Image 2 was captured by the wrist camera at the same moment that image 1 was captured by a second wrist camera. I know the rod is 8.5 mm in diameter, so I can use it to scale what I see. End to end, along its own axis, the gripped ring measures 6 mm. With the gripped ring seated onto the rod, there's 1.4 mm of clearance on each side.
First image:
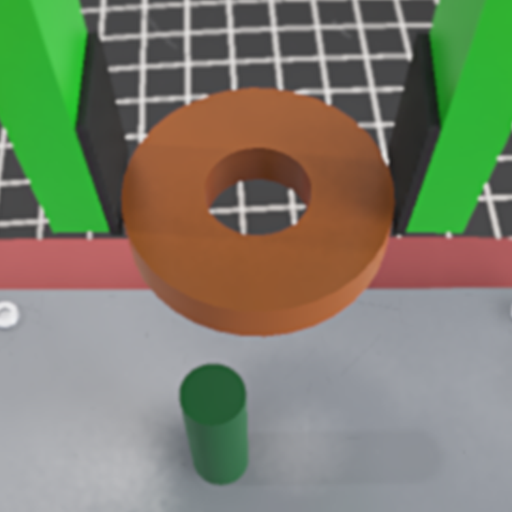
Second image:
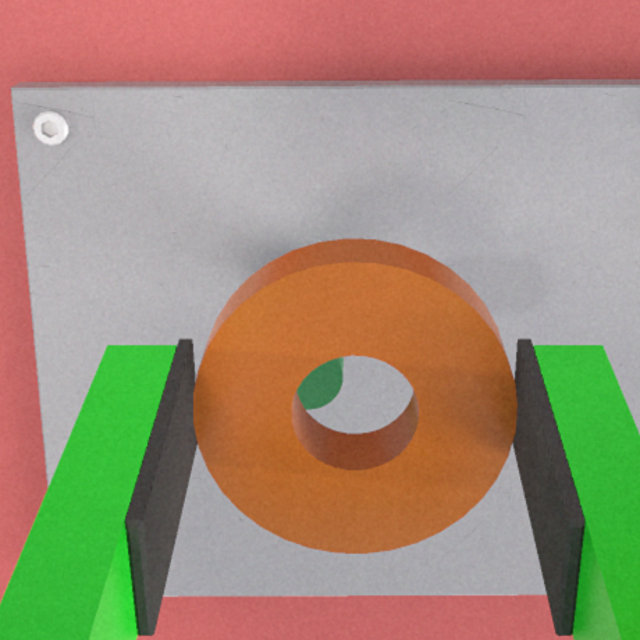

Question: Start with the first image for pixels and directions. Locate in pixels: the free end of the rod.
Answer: (212, 394)
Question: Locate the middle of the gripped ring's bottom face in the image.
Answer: (257, 220)
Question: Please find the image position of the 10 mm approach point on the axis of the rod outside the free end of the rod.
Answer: (208, 361)
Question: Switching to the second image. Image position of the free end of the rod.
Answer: (307, 377)
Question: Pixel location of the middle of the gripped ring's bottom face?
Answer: (355, 380)
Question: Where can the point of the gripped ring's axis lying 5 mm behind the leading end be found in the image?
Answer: (355, 408)
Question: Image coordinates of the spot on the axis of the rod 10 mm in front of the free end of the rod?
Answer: (302, 423)
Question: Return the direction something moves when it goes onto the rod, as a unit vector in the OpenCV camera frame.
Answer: [0.00, -0.24, 0.97]
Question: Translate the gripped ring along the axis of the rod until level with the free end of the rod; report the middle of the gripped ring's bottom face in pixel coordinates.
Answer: (355, 286)
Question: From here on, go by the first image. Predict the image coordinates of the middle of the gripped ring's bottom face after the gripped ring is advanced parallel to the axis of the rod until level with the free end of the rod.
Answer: (257, 311)
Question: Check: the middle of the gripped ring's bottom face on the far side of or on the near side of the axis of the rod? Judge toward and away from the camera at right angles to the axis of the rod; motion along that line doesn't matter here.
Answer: far side
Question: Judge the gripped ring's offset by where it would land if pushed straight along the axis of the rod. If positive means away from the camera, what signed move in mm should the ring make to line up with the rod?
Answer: -11.3 mm
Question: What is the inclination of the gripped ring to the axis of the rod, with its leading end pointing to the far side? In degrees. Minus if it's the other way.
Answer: 0
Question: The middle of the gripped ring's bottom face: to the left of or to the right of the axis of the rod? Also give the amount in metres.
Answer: 0.0063 m right
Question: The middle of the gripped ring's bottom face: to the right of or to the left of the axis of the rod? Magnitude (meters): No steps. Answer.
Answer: 0.0063 m right
